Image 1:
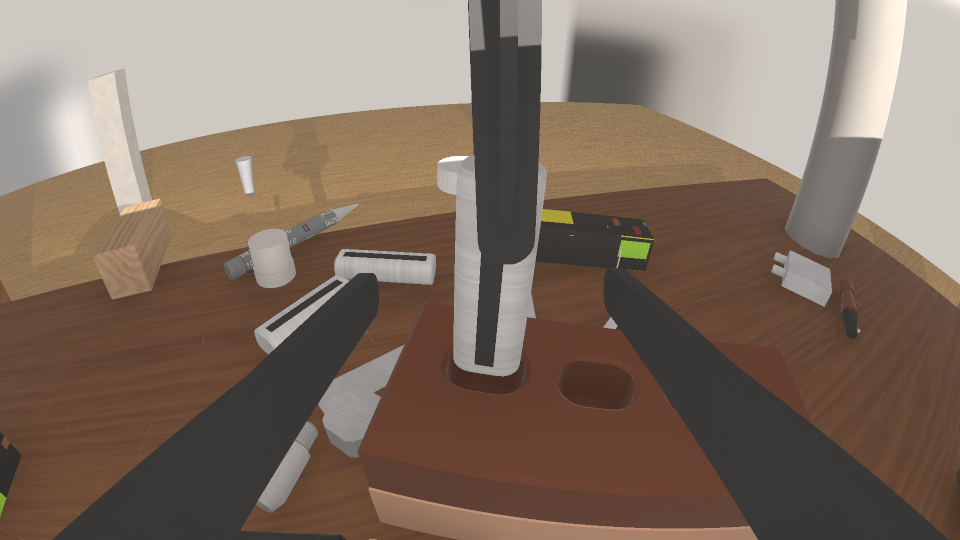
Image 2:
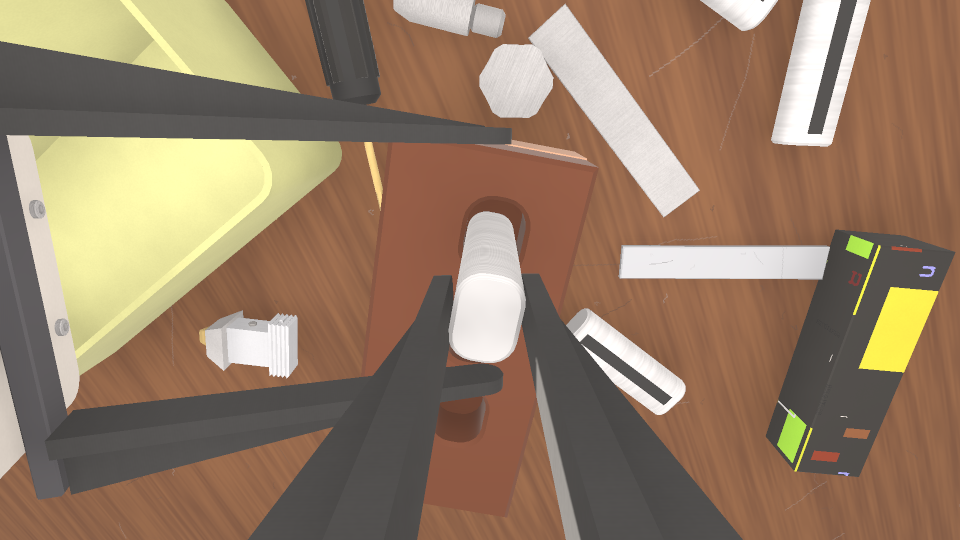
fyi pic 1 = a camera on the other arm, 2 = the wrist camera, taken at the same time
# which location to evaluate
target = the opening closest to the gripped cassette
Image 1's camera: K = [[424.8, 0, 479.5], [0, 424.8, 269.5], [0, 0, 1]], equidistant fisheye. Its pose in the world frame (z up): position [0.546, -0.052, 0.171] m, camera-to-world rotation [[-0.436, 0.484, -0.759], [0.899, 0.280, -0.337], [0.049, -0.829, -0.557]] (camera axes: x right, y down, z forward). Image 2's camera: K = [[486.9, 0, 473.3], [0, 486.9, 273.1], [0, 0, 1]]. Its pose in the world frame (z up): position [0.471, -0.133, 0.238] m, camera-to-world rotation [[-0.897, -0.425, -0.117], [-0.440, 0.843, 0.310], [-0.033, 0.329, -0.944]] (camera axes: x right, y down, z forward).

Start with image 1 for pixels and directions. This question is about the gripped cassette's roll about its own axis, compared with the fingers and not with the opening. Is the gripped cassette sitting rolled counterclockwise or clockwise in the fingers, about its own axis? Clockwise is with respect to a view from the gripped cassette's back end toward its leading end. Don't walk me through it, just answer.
Clockwise
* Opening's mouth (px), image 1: (486, 365)
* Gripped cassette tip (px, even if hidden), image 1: (487, 358)
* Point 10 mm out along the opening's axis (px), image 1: (488, 345)
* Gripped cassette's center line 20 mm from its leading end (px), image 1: (490, 314)
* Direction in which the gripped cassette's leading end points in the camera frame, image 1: [-0.05, 0.83, 0.56]
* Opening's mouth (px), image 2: (493, 238)
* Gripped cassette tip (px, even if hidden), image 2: (487, 242)
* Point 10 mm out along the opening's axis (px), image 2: (494, 245)
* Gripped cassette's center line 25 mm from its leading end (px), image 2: (487, 263)
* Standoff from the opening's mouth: 5.9 mm
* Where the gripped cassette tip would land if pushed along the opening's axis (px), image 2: (488, 237)
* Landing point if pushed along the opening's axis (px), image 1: (486, 370)
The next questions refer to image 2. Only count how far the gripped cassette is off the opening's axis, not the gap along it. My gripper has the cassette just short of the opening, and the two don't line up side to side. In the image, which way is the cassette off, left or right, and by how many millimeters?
Left, 2.2 mm
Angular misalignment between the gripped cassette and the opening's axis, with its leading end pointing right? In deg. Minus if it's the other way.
0
